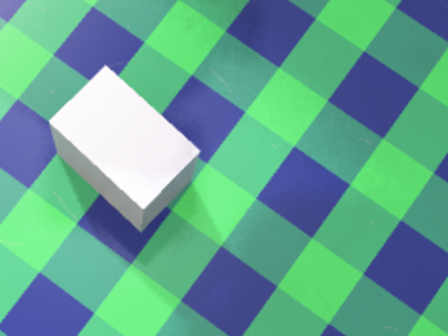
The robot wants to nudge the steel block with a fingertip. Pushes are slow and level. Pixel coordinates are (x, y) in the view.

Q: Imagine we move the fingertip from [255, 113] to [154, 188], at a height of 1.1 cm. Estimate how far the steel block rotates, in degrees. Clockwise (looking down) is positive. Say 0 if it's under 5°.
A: 27
